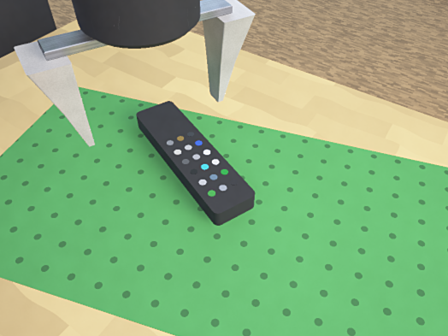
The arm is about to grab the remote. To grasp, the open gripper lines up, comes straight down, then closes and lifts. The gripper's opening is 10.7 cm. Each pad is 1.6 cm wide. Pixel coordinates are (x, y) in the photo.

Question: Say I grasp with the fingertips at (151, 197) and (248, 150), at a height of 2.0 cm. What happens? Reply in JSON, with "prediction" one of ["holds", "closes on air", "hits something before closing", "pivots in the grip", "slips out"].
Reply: {"prediction": "closes on air"}
